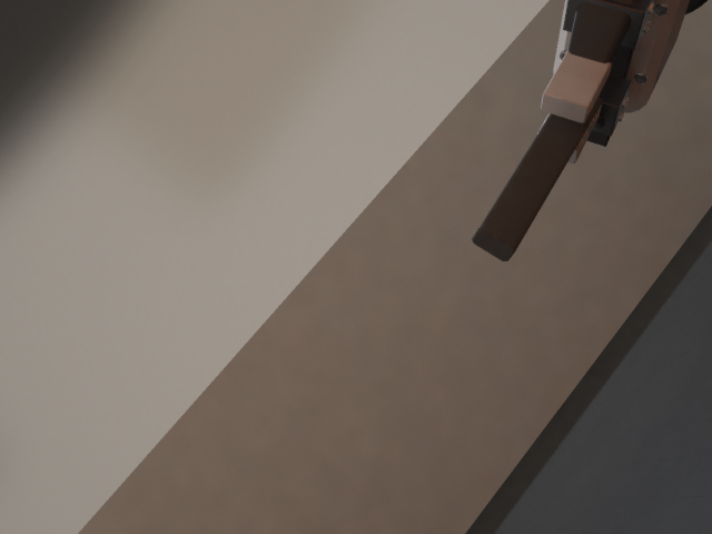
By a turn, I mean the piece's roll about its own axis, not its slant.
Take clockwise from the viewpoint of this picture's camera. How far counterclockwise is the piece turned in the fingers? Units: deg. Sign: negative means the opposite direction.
-16
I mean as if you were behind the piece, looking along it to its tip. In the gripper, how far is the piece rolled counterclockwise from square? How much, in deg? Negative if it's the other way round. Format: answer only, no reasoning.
16
